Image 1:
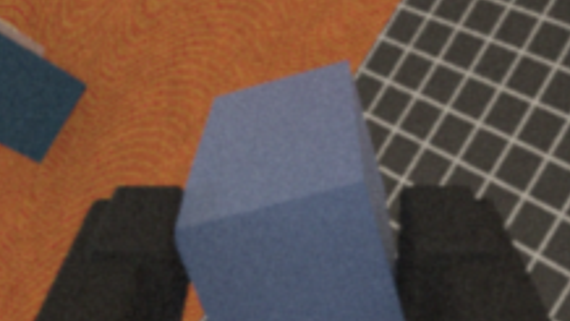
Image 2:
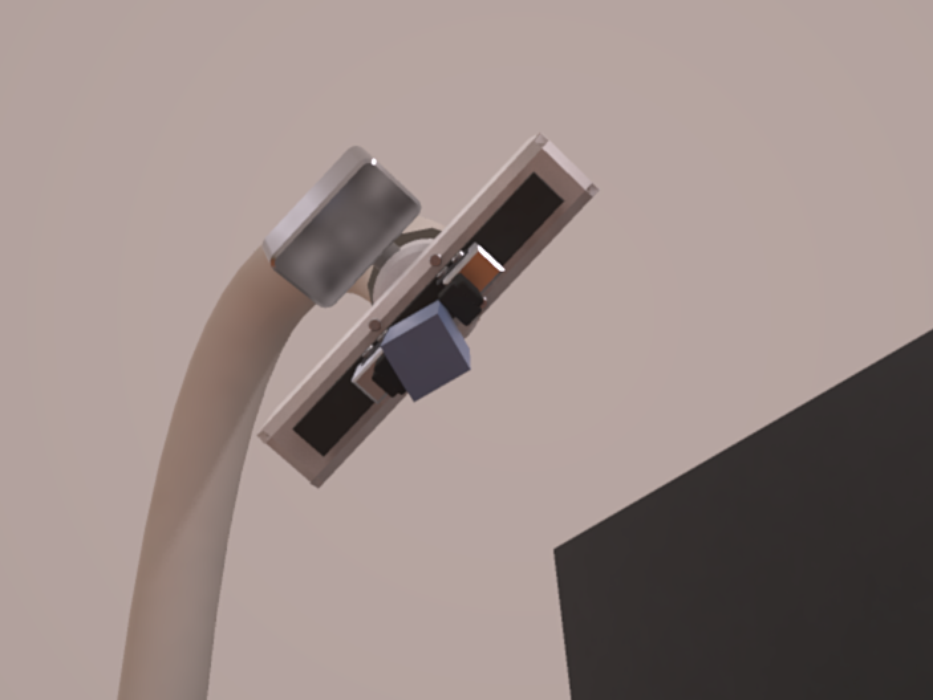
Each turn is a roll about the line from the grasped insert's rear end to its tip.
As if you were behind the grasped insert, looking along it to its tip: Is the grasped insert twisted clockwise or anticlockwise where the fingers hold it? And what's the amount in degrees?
16.8° anticlockwise
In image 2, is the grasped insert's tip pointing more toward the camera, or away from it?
Toward
